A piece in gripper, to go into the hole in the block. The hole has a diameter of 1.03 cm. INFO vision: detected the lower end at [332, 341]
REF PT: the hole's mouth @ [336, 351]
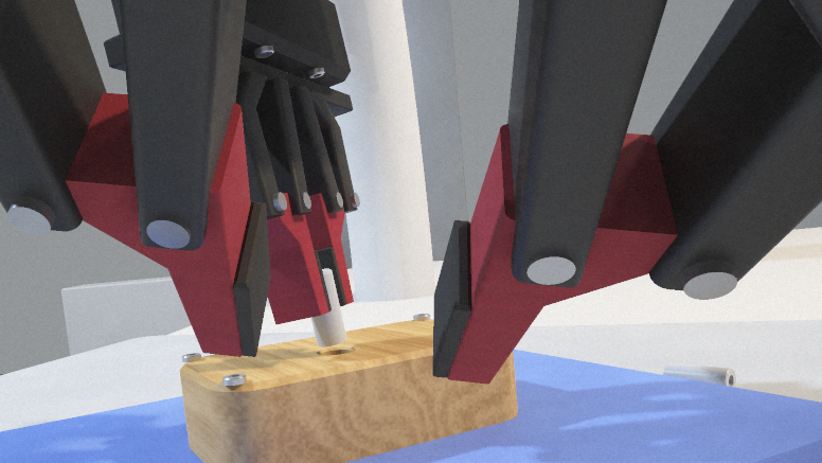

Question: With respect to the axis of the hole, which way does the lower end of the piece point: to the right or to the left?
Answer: Right
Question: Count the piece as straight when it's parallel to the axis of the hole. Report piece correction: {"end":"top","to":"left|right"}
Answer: {"end":"top","to":"right"}
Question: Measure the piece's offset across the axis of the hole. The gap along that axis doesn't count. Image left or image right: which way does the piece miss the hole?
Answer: Image left
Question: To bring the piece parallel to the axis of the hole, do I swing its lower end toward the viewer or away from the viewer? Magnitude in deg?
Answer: 8° toward
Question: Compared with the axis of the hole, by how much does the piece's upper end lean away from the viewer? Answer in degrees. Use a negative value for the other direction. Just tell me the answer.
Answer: -8
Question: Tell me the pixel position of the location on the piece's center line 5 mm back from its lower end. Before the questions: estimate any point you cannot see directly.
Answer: [328, 324]
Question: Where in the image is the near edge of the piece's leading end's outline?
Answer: [332, 345]
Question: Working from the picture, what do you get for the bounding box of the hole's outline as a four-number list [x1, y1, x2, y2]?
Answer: [318, 347, 353, 354]
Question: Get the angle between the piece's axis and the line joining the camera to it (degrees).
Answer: 73
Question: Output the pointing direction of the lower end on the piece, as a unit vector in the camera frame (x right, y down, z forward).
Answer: [0.23, 0.95, 0.22]
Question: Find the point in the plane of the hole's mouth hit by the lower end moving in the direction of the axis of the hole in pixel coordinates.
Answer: [333, 353]
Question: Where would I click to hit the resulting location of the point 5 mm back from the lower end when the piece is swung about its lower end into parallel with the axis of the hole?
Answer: [330, 324]
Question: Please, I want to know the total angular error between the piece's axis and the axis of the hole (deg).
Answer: 10
